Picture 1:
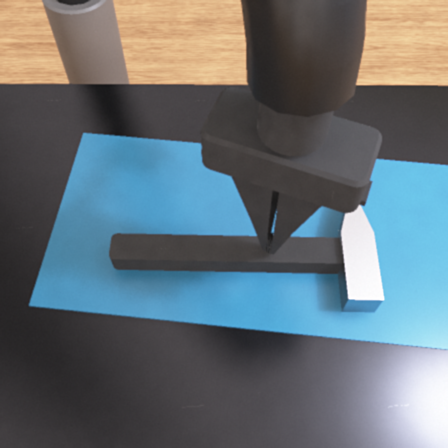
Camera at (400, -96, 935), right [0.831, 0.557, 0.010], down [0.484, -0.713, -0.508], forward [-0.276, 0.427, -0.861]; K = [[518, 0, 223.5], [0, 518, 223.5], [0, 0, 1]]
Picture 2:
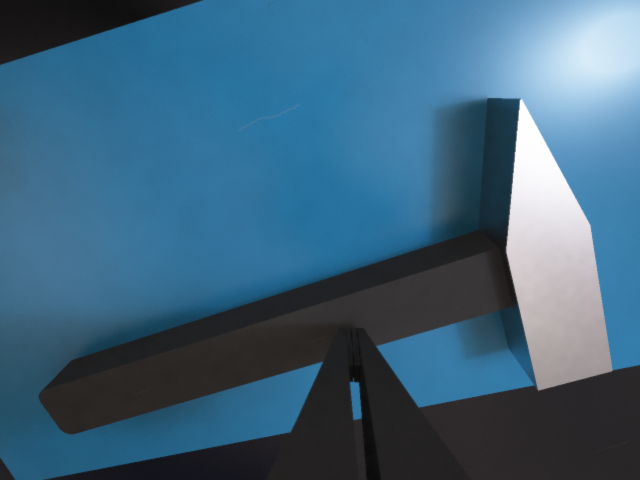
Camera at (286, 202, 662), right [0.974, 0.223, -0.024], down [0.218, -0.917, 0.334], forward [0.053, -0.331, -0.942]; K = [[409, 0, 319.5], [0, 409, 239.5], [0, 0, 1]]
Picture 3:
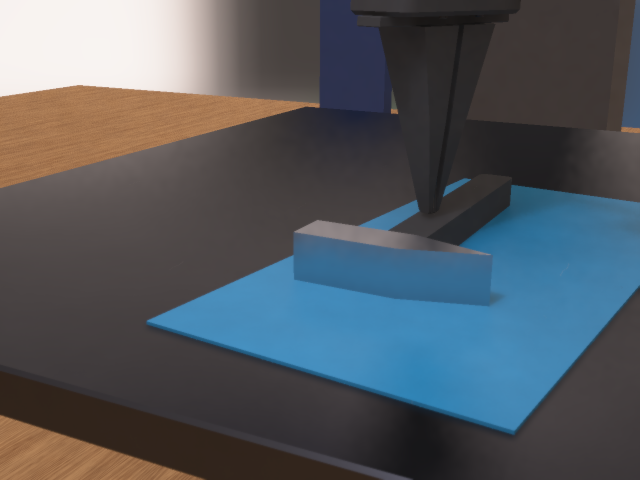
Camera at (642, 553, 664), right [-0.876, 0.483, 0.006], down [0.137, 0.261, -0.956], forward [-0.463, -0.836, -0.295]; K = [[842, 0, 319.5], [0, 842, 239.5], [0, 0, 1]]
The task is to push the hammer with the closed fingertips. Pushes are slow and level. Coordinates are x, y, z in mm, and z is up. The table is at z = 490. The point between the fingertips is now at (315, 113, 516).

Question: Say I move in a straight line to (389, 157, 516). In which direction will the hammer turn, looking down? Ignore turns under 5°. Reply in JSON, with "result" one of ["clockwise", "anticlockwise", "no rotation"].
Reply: {"result": "no rotation"}

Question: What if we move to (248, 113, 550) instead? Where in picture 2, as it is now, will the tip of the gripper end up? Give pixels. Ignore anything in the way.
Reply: (155, 349)

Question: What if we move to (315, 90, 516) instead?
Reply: (337, 379)

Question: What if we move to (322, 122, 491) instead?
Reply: (365, 292)
